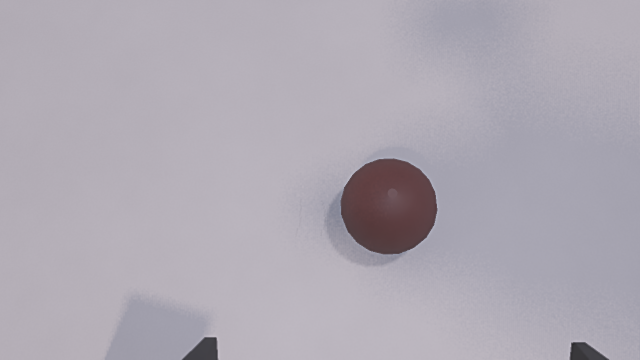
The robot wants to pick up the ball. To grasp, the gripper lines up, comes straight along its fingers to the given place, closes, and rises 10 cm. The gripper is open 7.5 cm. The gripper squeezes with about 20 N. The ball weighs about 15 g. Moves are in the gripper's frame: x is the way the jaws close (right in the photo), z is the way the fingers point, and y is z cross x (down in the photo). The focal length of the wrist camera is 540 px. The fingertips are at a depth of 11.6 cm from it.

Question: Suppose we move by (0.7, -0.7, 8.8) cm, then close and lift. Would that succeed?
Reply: Yes.

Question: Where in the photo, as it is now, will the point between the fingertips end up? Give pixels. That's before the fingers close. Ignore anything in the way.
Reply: (389, 210)

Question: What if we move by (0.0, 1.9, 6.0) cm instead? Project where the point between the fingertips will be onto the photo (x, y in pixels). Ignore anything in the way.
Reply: (374, 309)
